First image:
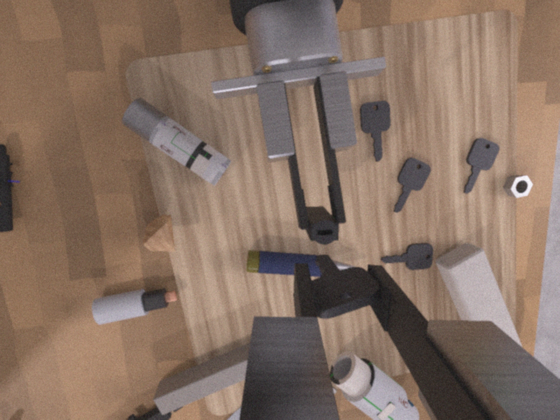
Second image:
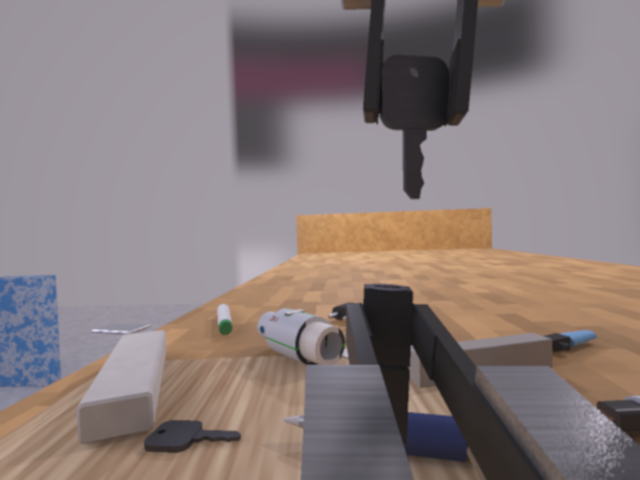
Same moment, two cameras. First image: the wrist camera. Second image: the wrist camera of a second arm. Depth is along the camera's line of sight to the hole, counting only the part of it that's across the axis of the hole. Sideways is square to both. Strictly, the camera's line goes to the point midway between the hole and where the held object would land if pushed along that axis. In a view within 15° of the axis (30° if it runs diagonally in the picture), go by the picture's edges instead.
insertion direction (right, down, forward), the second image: [-0.04, 1.00, 0.03]
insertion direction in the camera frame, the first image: [-0.04, -0.20, 0.98]
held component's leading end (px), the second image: (415, 199)
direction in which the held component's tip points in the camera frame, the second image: [0.02, 1.00, 0.04]
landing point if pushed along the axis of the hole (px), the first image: (310, 238)
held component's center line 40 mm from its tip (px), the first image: (348, 301)
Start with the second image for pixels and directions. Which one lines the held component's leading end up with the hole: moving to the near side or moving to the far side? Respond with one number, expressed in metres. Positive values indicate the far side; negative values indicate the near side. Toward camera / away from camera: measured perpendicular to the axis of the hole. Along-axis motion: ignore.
-0.004
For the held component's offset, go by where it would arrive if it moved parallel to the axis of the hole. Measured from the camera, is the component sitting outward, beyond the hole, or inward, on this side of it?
Outward
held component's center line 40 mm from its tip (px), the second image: (414, 69)
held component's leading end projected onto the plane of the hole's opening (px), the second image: (411, 286)
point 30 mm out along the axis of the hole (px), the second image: (391, 189)
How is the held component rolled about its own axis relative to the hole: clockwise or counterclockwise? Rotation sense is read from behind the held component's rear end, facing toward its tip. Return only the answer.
counterclockwise
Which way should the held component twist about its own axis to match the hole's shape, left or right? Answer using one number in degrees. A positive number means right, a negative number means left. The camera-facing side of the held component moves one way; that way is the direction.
-17
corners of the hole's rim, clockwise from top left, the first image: (317, 229), (332, 229), (332, 235), (317, 235)
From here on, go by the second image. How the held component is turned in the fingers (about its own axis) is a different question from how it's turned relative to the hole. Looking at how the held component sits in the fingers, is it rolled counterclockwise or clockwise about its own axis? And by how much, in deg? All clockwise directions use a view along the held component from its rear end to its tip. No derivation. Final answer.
counterclockwise, 19°
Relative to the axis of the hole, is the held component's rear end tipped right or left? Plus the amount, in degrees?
left, 3°
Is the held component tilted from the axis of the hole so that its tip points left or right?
right
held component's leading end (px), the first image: (319, 257)
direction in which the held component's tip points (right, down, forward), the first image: [-0.10, -0.19, 0.98]
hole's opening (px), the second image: (387, 286)
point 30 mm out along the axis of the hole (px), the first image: (338, 252)
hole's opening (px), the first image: (324, 232)
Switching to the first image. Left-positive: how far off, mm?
8 mm
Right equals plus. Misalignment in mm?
-8 mm
